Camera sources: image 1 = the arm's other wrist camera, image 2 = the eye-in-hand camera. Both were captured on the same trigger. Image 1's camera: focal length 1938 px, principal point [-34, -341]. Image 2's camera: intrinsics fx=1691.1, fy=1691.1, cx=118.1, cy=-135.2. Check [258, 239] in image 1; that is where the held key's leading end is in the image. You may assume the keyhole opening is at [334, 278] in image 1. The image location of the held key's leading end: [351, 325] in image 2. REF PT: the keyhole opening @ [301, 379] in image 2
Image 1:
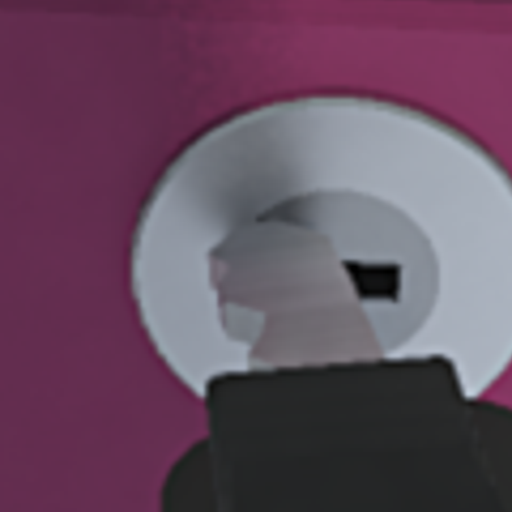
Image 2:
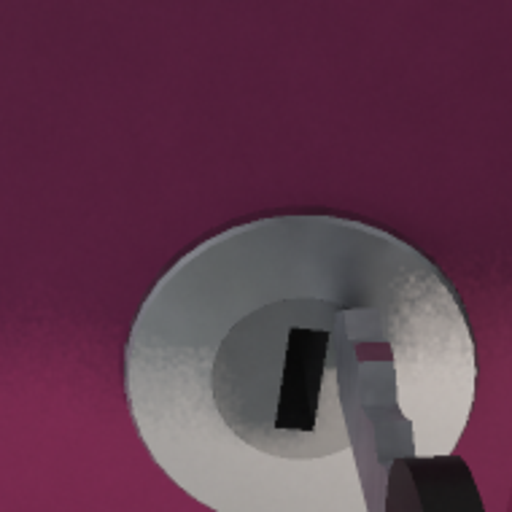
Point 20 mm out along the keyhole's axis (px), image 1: [361, 479]
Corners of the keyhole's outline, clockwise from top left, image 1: [270, 255], [402, 263], [398, 301], [268, 293]
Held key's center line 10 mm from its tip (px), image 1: [290, 318]
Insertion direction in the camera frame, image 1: [0.10, -0.32, 0.94]
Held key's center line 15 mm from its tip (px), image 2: [388, 462]
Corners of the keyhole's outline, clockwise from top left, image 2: [289, 326], [329, 331], [313, 431], [274, 427]
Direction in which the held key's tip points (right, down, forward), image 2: [-0.05, -0.41, 0.91]
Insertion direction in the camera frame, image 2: [0.02, -0.25, 0.97]
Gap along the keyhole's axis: 0.5 mm
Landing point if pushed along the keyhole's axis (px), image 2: [351, 322]
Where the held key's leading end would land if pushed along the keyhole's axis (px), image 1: [258, 235]
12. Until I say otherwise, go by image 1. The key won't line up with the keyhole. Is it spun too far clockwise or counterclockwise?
It's spun 7° too far counterclockwise.
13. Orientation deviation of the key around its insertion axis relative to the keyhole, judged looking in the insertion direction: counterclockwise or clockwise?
counterclockwise
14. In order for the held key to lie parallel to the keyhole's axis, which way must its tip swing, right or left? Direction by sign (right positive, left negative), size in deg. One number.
+10
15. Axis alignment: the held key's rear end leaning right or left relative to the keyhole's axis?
Right
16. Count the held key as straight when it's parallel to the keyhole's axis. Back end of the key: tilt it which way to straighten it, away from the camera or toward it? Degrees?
Away from the camera, 4°
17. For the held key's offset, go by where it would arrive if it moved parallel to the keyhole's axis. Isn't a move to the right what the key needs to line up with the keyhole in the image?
Yes
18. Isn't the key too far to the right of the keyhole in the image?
No
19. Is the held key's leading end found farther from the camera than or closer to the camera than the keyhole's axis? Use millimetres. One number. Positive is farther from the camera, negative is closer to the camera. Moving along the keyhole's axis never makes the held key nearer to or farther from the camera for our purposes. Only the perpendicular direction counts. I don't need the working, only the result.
-4.0
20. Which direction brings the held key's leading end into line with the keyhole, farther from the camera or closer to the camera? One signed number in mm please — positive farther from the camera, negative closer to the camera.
+4.0
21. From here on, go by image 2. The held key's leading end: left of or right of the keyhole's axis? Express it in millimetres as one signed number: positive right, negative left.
+4.8
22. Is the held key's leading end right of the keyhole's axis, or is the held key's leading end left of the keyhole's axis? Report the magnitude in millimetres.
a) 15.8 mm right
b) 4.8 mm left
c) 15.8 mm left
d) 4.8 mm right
d
